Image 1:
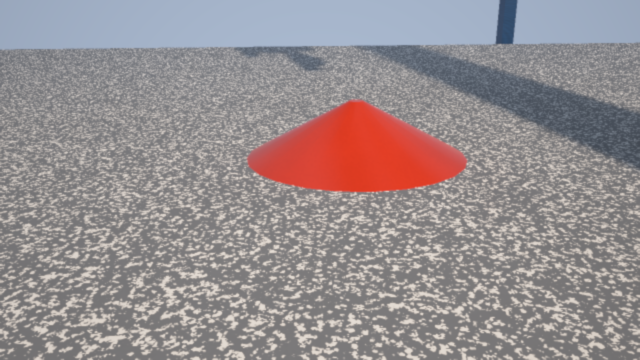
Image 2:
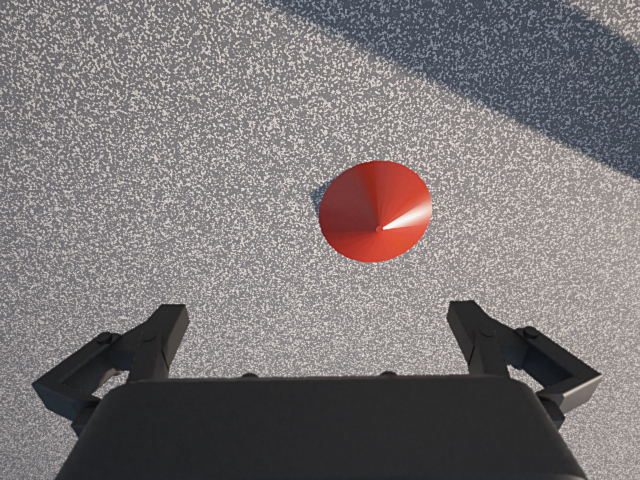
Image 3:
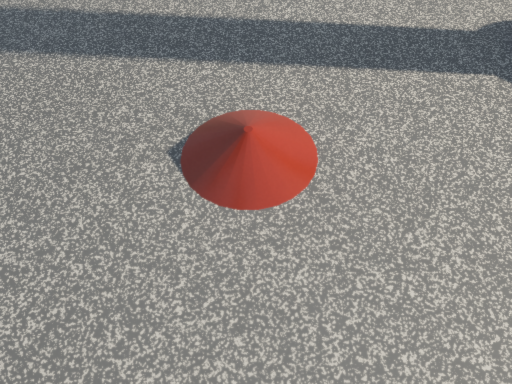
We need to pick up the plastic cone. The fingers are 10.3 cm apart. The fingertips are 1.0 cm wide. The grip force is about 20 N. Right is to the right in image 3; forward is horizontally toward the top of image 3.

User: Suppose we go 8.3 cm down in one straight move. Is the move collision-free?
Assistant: Yes.
